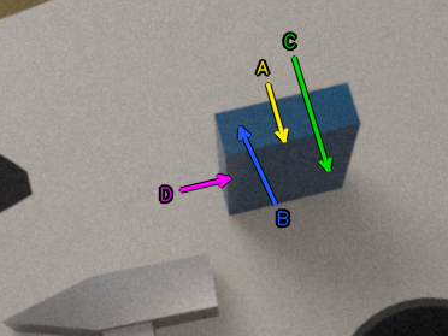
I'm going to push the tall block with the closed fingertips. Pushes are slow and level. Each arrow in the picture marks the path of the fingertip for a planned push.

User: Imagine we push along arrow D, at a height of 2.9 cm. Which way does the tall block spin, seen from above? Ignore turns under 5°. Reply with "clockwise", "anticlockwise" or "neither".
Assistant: neither
